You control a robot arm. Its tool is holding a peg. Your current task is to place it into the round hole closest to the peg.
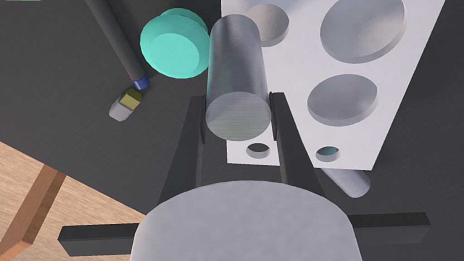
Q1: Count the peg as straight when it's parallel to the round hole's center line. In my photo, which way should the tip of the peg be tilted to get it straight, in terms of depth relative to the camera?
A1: Toward the camera
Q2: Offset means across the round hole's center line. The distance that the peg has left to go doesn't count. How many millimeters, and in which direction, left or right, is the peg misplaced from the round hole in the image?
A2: 18.8 mm, left
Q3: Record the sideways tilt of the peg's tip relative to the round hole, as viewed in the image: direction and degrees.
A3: Left, 5.2°
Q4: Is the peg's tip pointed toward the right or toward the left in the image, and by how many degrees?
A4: Toward the left, 5.2°
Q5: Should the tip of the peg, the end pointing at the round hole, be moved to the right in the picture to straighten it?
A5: Yes
